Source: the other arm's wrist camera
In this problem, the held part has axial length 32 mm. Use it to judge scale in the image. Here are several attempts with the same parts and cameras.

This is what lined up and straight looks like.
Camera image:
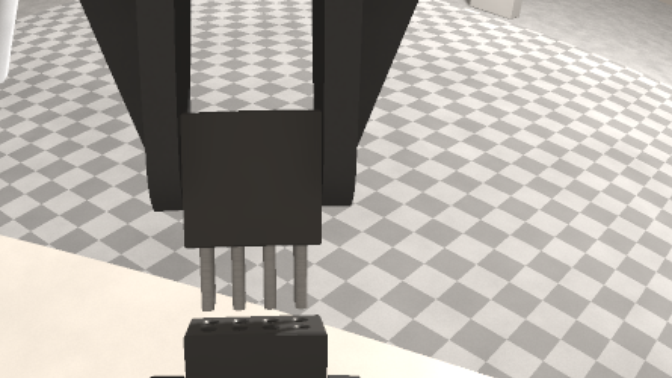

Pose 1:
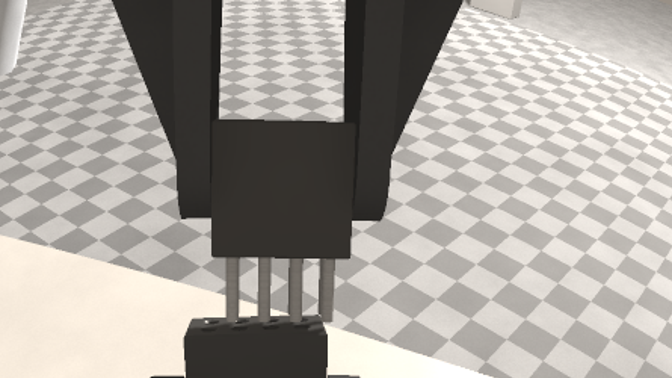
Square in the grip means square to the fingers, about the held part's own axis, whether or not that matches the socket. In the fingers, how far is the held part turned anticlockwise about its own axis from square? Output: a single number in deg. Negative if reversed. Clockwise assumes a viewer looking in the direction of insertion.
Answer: 0
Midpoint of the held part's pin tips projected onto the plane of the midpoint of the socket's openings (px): (279, 326)

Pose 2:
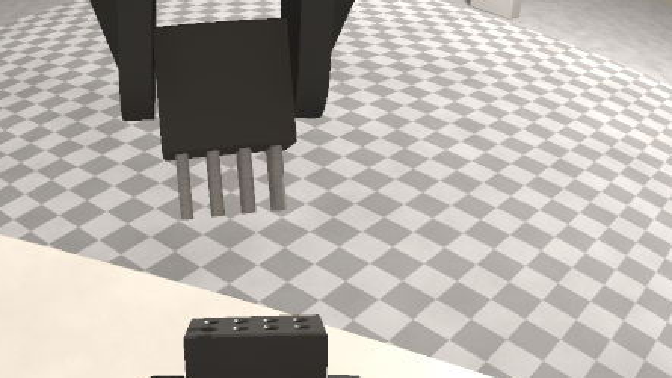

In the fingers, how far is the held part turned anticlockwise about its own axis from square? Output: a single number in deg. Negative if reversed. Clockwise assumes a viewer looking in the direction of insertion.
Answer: 0
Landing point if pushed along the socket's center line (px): (236, 321)

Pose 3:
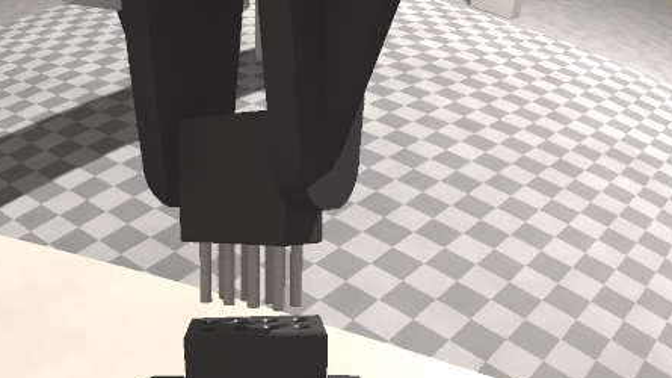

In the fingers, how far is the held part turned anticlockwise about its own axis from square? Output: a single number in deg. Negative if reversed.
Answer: 0
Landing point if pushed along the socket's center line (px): (250, 321)
